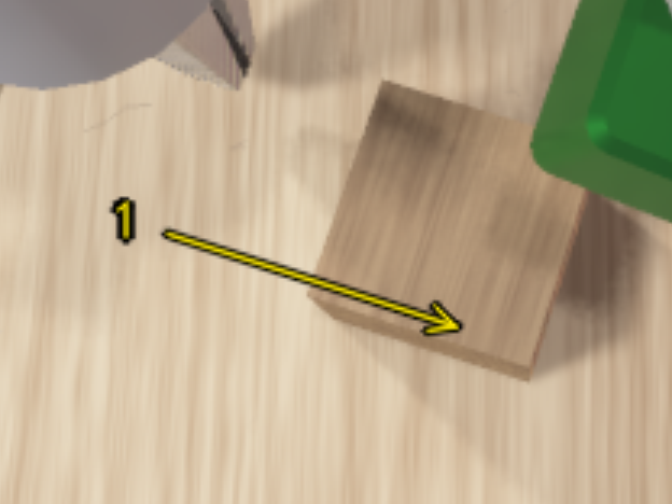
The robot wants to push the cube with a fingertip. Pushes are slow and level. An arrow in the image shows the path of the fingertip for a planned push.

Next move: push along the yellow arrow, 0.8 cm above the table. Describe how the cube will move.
It slides, and turns counterclockwise by about 35° (seen from above).
